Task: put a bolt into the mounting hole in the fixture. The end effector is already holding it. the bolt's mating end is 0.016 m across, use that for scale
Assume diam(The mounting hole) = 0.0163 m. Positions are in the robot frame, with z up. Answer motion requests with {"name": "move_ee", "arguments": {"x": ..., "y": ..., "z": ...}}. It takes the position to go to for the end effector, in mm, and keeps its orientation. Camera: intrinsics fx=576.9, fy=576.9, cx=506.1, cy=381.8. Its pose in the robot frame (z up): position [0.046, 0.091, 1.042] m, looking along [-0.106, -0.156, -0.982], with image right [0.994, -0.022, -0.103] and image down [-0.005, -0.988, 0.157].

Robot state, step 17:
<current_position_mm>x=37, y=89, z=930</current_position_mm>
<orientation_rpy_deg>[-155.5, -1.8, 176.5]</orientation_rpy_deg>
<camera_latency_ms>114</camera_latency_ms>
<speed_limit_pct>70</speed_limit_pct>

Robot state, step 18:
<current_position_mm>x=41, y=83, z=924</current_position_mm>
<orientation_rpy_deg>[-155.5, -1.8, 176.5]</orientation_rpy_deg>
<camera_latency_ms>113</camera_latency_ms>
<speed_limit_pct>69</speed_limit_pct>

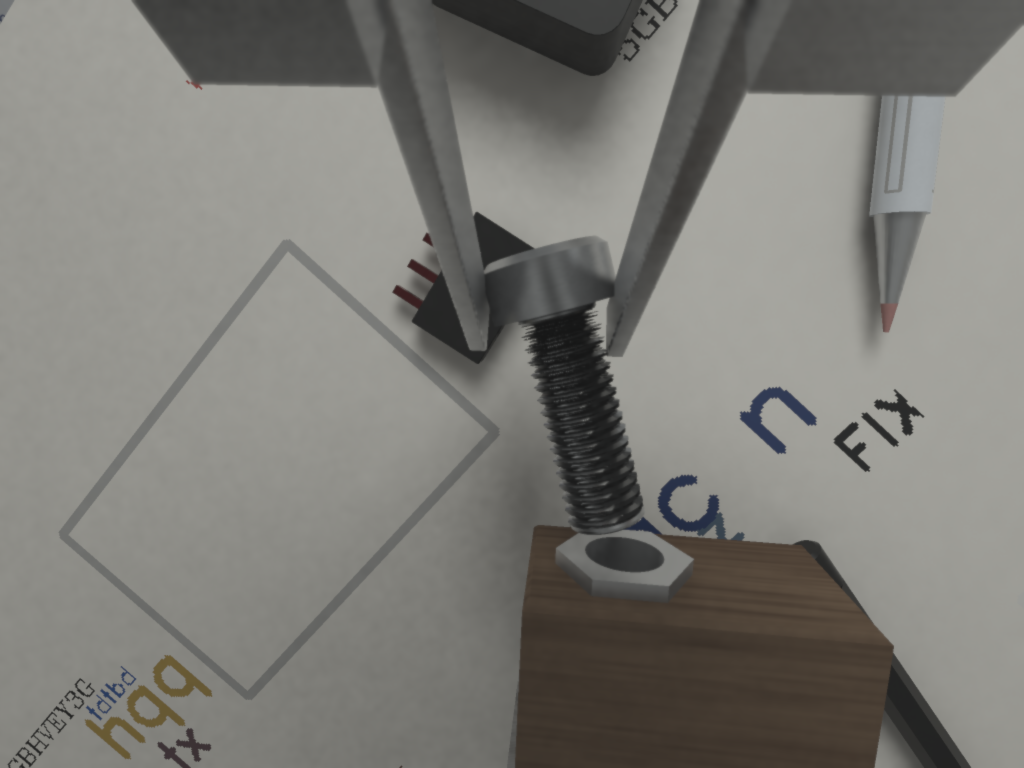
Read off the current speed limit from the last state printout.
69%
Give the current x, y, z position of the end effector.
x=41, y=83, z=924
